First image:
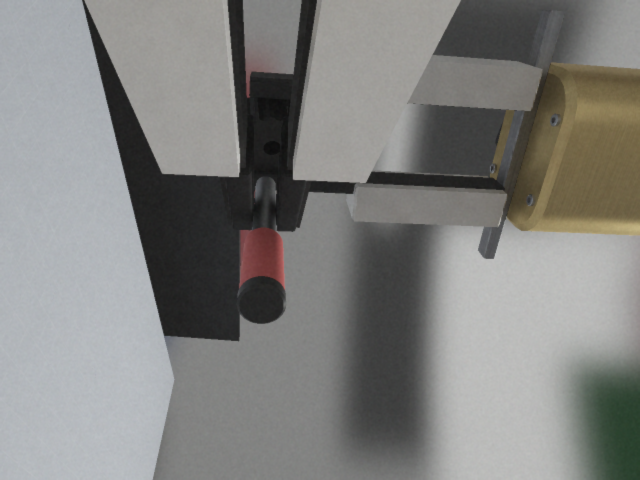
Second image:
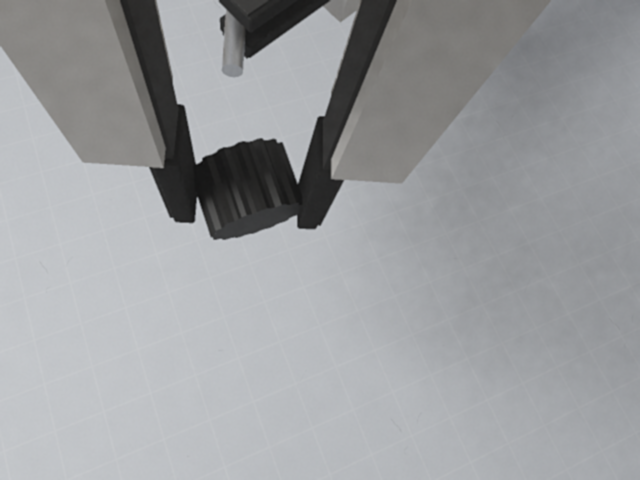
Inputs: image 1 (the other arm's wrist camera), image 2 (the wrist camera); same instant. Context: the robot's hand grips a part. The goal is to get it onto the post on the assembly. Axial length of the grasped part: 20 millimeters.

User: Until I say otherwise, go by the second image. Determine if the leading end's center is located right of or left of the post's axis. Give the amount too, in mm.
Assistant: 3.4 mm right
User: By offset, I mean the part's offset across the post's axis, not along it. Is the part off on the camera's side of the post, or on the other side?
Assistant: the camera's side
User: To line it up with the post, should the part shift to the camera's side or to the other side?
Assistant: the other side
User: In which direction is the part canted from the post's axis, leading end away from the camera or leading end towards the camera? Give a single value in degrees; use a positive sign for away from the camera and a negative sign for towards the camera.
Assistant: -4.4
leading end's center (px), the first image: (272, 148)
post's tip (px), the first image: (265, 185)
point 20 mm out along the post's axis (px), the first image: (266, 166)
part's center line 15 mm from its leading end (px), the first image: (269, 126)
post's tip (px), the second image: (232, 70)
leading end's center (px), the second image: (237, 161)
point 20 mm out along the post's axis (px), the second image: (228, 125)
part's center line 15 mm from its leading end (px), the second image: (253, 206)
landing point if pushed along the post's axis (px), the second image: (243, 68)
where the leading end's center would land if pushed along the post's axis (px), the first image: (272, 176)
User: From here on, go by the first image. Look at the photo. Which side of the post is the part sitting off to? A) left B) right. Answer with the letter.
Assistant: B
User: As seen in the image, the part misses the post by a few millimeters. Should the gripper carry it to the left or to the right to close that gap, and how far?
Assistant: To the left, 2.1 mm
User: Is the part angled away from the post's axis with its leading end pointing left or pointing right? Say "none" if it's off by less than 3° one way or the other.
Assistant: right
